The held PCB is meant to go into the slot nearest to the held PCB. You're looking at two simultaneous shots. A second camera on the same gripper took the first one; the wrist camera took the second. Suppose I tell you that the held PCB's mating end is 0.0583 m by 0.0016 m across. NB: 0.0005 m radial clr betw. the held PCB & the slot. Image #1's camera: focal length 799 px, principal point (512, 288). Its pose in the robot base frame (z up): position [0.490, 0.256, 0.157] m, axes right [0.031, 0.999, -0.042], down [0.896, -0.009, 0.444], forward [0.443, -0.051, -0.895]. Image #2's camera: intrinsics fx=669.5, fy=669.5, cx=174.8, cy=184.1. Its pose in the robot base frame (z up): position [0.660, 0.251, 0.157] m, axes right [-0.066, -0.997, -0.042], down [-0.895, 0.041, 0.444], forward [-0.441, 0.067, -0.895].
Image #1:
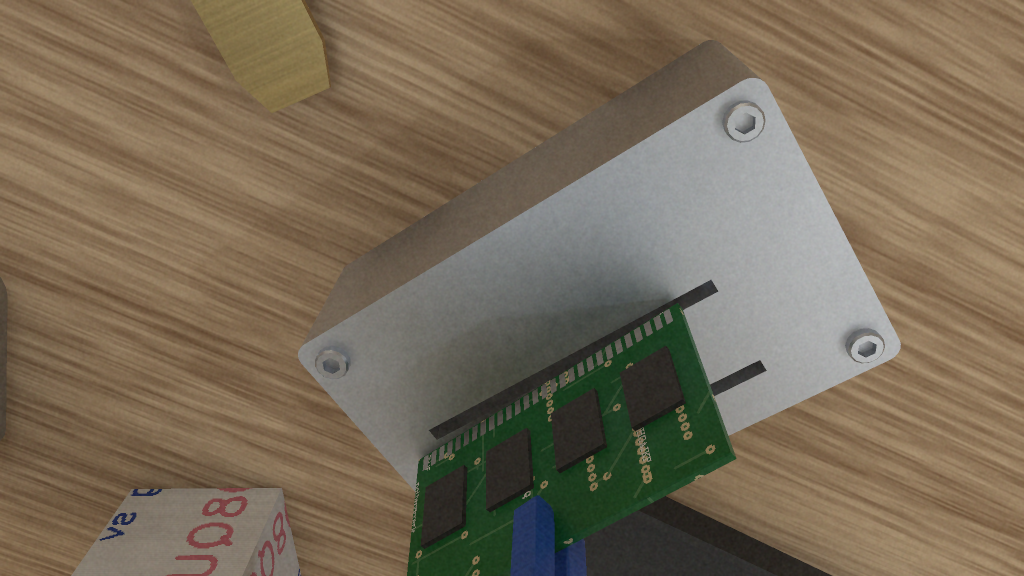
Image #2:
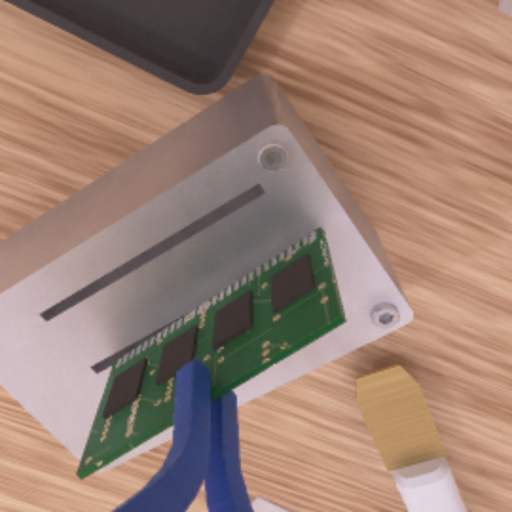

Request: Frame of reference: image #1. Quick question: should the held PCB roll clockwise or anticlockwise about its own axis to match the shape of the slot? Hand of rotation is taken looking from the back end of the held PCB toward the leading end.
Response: clockwise
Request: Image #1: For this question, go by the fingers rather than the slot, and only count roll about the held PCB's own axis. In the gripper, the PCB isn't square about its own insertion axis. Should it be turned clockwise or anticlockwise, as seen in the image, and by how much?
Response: anticlockwise, 5°
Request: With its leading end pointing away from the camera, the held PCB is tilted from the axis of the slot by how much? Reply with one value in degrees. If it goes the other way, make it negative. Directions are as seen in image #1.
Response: -7
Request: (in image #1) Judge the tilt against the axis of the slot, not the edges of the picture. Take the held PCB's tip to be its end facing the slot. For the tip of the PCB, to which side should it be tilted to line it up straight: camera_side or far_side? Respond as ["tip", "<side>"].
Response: ["tip", "far_side"]
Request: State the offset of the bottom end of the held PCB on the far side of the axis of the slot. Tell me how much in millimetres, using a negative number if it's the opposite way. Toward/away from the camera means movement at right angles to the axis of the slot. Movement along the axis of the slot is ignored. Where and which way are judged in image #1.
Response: 4.5
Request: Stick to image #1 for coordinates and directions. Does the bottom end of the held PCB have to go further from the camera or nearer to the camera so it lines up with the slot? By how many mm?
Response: nearer, 4.5 mm
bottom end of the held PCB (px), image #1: (542, 388)
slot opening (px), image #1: (565, 364)
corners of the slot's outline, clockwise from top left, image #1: (428, 430), (711, 279), (718, 291), (436, 439)
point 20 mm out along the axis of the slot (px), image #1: (568, 431)
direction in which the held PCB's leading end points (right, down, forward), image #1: [-0.02, -0.54, 0.84]
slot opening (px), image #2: (195, 314)
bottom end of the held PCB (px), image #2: (213, 300)
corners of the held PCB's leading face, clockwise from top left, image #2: (116, 360), (316, 228), (321, 234), (120, 364)
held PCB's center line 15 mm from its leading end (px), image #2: (208, 337)
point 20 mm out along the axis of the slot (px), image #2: (193, 376)
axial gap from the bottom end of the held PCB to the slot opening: 0.9 mm
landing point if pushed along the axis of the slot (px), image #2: (213, 298)
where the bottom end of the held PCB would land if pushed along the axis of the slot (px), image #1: (542, 385)
